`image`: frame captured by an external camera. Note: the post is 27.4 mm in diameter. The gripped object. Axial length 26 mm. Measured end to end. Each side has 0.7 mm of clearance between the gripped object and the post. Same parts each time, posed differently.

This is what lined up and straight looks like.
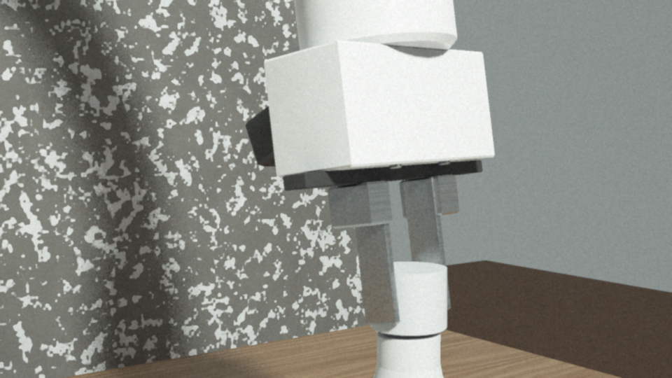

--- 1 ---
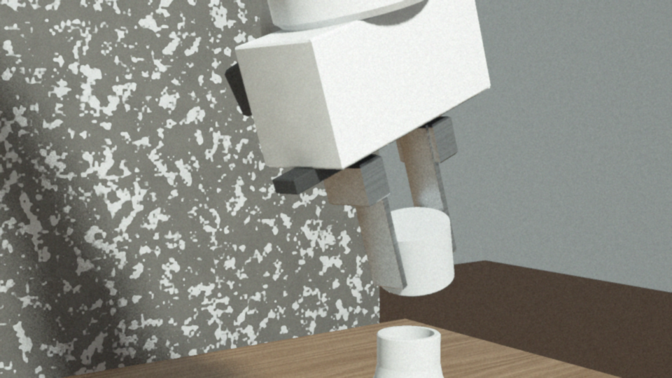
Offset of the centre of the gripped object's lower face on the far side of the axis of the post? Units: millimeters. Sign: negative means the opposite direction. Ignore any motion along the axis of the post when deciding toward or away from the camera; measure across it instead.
4.9
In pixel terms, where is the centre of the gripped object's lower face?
x=416, y=277
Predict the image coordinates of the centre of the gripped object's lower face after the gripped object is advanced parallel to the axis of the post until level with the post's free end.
x=416, y=330
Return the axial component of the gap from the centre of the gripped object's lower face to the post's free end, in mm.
23.4

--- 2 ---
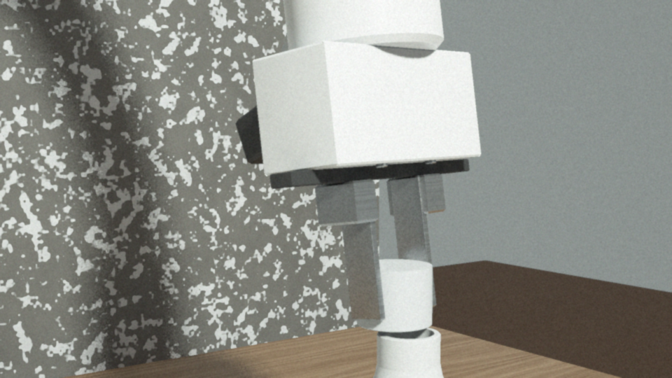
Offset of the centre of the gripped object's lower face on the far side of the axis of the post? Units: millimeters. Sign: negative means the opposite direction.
5.3
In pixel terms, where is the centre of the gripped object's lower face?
x=394, y=323
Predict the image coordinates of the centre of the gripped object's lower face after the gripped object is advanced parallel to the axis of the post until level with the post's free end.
x=394, y=329
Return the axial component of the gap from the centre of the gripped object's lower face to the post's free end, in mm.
2.8

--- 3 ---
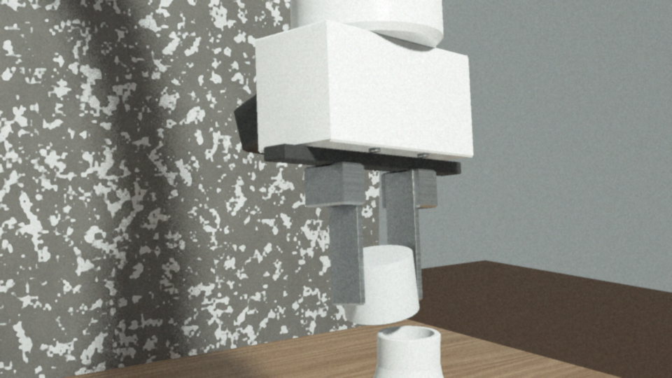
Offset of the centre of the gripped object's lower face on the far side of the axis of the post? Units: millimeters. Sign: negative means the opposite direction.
7.9
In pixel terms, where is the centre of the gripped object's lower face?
x=382, y=311
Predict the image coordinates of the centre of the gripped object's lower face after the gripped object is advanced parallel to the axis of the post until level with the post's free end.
x=382, y=328
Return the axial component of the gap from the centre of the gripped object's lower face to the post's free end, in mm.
7.3

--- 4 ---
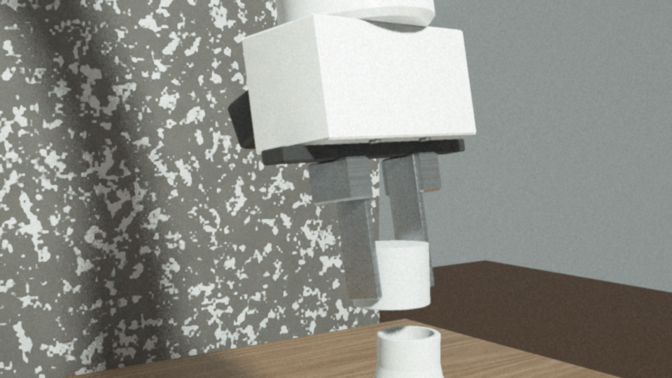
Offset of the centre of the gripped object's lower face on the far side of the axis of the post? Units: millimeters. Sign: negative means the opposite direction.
-0.7
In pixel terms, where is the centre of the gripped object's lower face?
x=391, y=303
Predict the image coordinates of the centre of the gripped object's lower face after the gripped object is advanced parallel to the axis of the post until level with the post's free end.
x=391, y=333
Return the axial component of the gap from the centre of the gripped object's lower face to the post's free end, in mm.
12.7

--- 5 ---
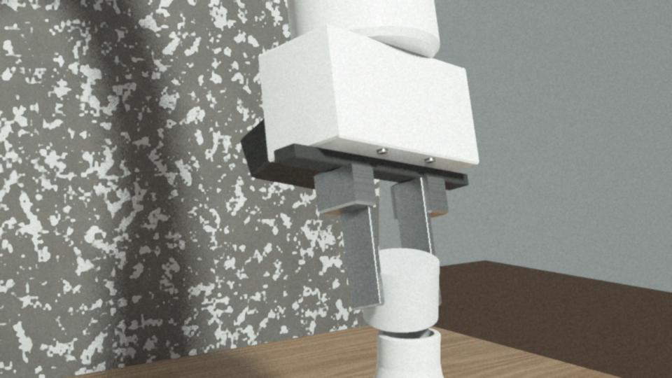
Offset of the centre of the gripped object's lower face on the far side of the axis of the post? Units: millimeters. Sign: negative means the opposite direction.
5.8
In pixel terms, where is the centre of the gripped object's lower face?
x=400, y=316
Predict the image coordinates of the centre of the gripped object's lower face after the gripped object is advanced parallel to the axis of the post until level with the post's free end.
x=400, y=329
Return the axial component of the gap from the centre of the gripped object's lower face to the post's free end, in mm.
5.8

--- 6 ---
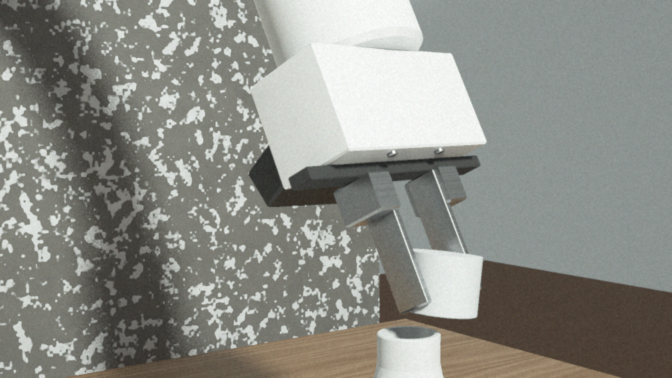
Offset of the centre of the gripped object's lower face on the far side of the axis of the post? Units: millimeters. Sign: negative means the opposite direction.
4.5
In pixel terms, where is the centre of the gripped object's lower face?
x=438, y=312
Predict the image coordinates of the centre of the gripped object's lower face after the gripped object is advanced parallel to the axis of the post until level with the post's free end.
x=438, y=330
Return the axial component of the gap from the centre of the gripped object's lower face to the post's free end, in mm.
8.1

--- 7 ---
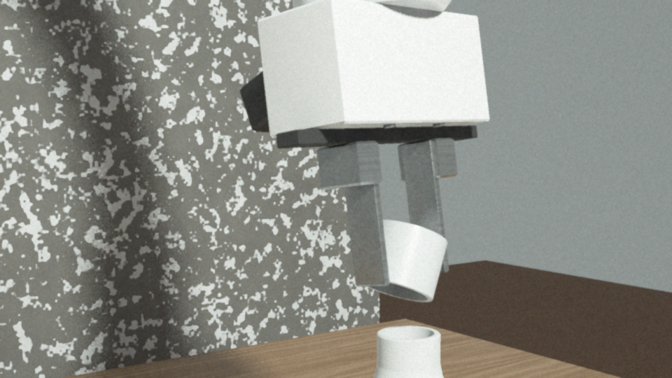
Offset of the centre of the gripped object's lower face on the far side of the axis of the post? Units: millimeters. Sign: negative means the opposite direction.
-4.5
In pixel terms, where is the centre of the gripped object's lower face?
x=394, y=290
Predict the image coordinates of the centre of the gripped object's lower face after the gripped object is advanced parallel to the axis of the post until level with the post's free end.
x=394, y=335
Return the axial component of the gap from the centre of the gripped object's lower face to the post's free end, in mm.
19.4
